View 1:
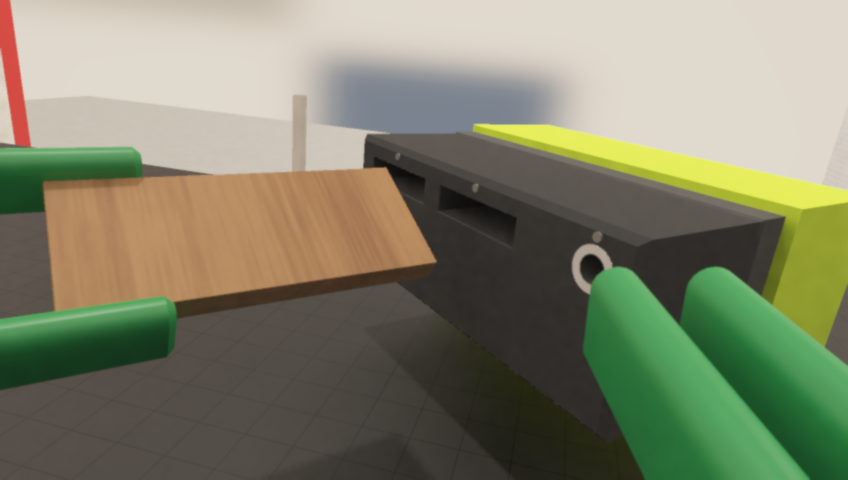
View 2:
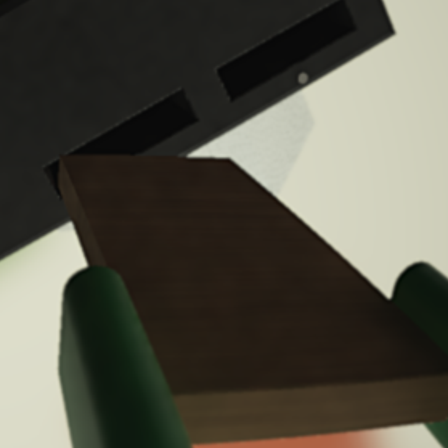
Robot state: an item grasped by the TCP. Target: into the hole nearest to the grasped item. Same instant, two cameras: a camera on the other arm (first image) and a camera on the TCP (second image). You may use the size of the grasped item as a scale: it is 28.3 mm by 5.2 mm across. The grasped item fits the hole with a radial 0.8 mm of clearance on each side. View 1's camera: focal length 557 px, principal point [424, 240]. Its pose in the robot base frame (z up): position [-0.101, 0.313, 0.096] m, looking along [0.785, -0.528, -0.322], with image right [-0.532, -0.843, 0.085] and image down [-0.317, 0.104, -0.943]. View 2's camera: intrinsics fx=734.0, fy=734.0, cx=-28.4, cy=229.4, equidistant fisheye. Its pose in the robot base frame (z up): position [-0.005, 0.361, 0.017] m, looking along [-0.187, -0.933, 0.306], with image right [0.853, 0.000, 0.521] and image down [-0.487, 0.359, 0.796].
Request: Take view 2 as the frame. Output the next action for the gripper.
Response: Roll the item 31° counterclockwise, as seen from its back end. Then guide it straight in.
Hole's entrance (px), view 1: [473, 214]
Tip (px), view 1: [406, 219]
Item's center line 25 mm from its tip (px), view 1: [300, 230]
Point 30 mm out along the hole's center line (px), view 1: [361, 225]
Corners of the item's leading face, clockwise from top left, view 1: [386, 167], [437, 261], [428, 276], [379, 183]
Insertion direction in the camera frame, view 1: [0.84, -0.10, 0.53]
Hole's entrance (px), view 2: [120, 143]
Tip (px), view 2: [145, 170]
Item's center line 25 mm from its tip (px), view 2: [187, 225]
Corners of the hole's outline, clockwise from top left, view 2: [42, 168], [181, 88], [197, 120], [60, 198]
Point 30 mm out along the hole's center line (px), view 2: [159, 195]
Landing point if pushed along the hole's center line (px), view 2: [123, 142]
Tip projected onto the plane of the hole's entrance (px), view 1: [471, 213]
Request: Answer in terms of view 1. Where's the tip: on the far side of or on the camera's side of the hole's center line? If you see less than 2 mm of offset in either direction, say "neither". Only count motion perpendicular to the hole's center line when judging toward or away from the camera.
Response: neither
